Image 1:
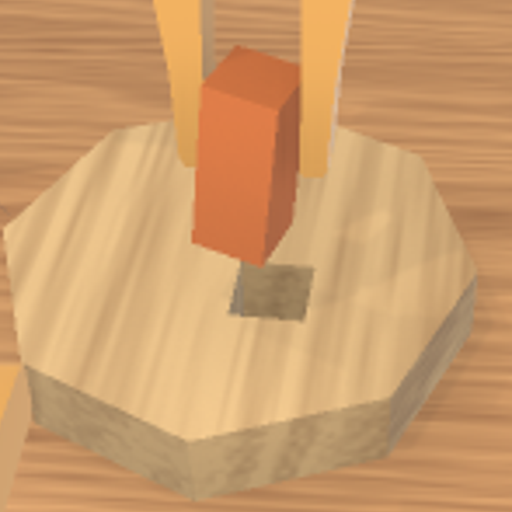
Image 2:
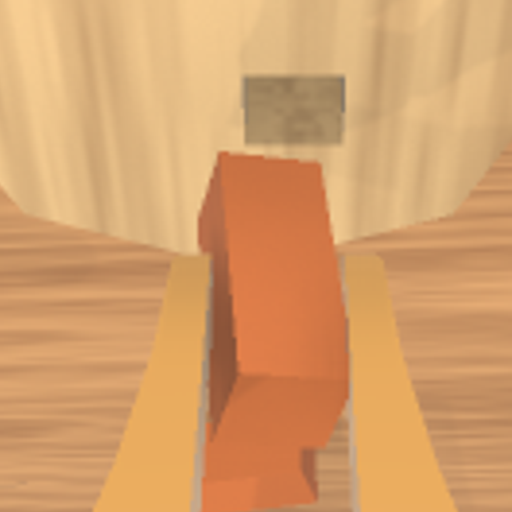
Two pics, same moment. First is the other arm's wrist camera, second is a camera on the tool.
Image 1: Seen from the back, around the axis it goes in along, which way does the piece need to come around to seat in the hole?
Counterclockwise

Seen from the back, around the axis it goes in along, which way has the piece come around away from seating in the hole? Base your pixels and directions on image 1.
Clockwise

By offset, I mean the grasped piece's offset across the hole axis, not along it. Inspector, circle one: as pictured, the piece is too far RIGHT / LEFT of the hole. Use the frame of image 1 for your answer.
Left

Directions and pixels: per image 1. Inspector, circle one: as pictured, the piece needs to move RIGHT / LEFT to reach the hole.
Right

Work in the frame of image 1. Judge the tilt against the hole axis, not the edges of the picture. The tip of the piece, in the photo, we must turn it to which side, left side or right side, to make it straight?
right

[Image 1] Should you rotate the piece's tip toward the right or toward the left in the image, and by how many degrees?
Toward the right, 6°

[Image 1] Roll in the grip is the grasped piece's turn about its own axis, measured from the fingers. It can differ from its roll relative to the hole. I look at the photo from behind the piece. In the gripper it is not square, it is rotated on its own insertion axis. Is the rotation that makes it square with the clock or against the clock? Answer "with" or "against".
against
